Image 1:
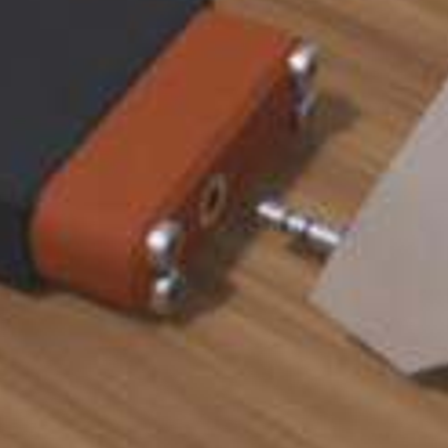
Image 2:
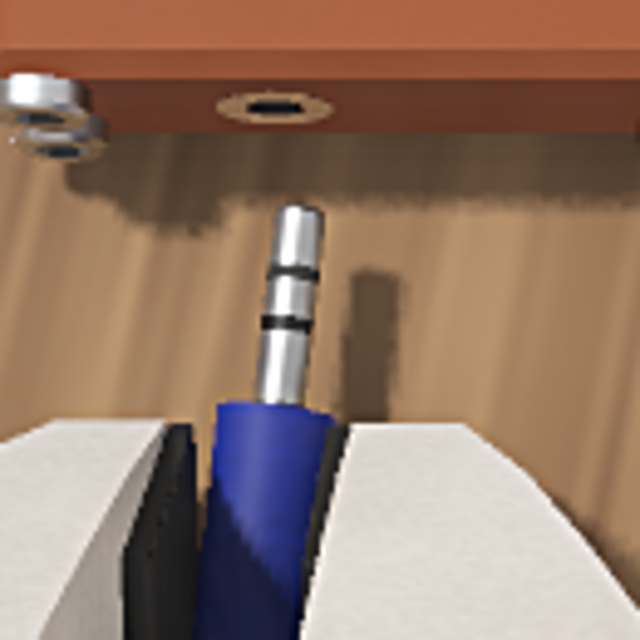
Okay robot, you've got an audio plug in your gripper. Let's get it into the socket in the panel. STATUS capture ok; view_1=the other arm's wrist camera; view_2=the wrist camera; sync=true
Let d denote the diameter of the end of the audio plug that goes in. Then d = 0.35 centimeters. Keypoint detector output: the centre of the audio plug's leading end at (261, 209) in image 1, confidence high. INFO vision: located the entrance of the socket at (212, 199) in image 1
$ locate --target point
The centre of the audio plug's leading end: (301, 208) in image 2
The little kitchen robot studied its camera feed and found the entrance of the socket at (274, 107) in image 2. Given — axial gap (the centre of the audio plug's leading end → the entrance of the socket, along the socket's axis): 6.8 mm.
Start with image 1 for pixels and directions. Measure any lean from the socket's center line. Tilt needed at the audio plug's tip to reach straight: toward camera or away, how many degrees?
Toward, 4°

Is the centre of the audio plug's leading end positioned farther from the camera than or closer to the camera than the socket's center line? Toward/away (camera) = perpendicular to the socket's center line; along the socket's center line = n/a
Farther

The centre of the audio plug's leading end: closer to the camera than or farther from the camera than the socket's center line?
Farther

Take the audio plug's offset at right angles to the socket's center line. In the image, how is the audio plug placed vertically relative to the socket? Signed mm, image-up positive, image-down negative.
+1 mm

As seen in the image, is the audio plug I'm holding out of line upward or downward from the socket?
upward

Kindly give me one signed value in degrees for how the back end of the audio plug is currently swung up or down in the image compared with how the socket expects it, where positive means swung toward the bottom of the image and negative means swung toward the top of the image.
+4°

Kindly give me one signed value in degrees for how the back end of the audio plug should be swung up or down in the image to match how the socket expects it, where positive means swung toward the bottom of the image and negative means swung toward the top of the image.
-4°
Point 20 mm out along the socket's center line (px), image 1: (339, 243)
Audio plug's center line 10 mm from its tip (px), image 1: (321, 235)
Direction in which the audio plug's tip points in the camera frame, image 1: [-0.85, -0.39, 0.36]
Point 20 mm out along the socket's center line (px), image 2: (268, 399)
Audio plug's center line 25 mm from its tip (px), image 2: (258, 576)
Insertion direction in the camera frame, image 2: [0.00, -0.96, 0.29]
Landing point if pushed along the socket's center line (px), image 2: (303, 110)
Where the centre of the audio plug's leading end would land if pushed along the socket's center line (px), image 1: (219, 195)
